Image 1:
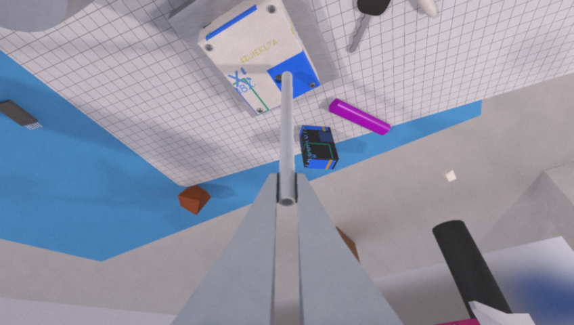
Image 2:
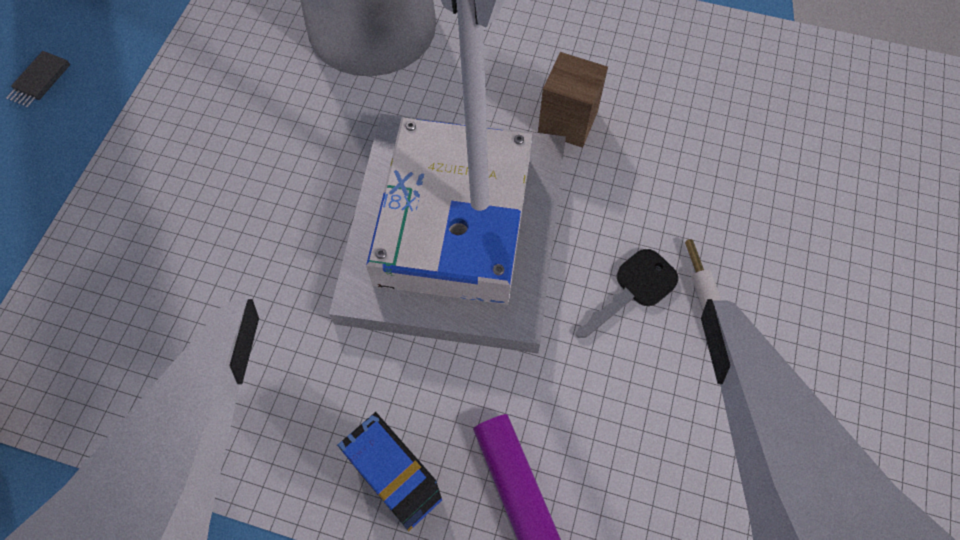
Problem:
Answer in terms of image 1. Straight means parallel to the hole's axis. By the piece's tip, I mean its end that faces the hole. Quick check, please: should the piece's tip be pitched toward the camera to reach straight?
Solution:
Yes

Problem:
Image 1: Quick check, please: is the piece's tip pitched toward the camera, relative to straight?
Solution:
No

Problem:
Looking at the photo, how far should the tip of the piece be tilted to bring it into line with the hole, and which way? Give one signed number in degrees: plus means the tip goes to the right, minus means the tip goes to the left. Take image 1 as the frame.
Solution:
-5.0°

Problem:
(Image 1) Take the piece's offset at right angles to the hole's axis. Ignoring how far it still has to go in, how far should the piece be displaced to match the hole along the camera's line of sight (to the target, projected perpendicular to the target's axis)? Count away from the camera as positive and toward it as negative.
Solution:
+9.1 mm

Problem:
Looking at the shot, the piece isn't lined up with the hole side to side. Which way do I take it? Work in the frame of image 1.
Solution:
Left

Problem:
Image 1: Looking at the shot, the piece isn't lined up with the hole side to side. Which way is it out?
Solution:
Right

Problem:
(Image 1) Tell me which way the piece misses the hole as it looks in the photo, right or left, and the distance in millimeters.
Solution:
Right, 5.6 millimeters
